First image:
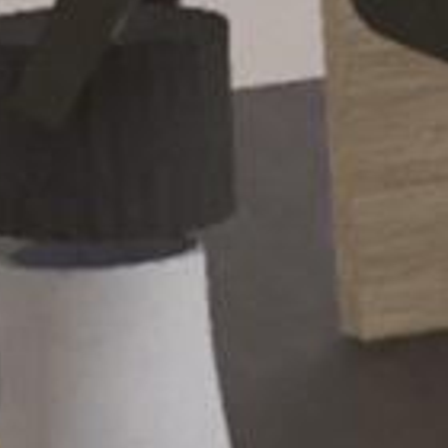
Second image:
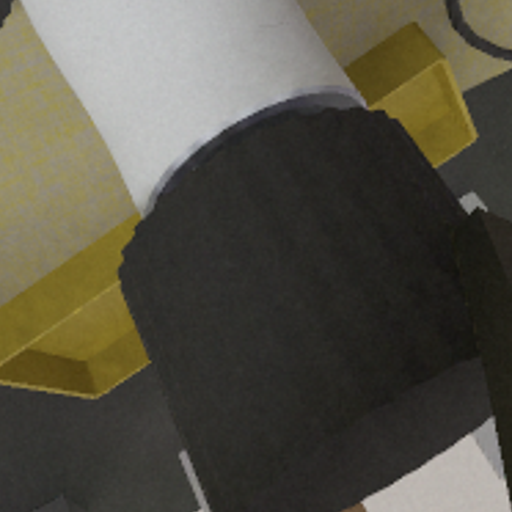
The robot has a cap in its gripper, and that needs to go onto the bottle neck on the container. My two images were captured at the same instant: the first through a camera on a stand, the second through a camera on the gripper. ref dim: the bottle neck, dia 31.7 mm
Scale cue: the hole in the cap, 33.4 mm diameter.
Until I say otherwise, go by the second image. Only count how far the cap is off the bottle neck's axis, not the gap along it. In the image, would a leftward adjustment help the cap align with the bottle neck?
No
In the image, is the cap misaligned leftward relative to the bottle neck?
Yes
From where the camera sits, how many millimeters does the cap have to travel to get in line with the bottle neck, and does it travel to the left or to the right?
2 mm, to the right
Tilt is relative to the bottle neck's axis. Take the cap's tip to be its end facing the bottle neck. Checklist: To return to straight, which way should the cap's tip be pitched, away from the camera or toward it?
The tip should be pitched 2° toward the camera.
